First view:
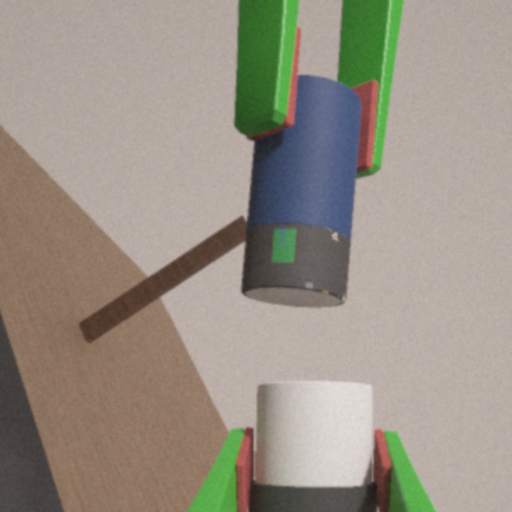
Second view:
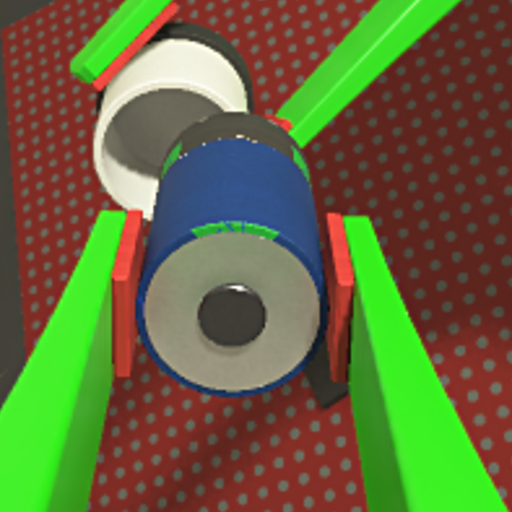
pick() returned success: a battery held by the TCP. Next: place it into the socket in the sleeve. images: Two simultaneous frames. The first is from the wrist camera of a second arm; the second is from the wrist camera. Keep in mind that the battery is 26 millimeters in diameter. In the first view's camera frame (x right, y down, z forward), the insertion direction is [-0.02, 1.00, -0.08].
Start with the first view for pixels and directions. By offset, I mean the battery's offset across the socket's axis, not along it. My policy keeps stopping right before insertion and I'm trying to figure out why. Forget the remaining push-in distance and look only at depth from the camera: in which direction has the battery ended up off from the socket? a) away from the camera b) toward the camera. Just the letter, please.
b
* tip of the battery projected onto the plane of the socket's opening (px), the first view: (291, 382)

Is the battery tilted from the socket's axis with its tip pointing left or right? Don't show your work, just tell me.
left

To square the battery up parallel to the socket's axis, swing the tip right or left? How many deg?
4° right
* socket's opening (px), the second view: (171, 154)
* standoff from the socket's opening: 20.7 mm
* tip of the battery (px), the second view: (235, 183)
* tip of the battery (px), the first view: (293, 298)

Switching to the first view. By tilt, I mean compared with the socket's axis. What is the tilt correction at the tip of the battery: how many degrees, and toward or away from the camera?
2° toward the camera

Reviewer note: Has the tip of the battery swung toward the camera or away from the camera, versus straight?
The tip has swung 2° away from the camera.
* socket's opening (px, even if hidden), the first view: (314, 385)
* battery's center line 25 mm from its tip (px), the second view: (233, 239)
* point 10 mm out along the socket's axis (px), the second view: (170, 175)
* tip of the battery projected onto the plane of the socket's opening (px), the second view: (233, 138)
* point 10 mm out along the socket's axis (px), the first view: (315, 347)
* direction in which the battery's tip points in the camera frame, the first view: [-0.08, 1.00, -0.06]
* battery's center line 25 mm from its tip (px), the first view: (301, 199)

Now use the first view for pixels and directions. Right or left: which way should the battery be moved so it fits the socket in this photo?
right

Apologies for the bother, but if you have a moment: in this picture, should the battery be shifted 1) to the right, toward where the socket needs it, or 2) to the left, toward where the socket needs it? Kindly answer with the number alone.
1
